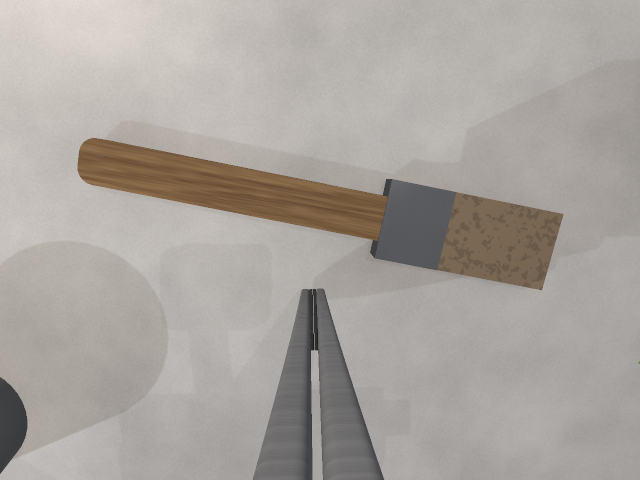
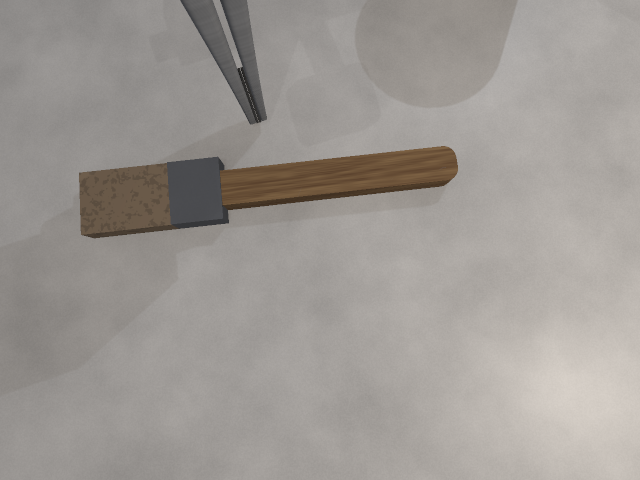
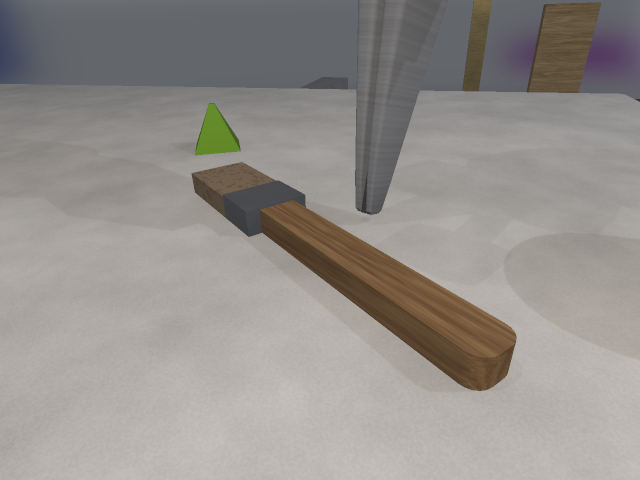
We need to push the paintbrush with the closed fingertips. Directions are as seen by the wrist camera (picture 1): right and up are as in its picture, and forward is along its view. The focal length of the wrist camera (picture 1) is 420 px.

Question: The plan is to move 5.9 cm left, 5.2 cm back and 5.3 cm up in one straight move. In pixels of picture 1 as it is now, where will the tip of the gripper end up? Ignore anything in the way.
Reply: (116, 145)

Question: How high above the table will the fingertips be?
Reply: 4.6 cm

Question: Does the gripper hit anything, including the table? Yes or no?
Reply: No
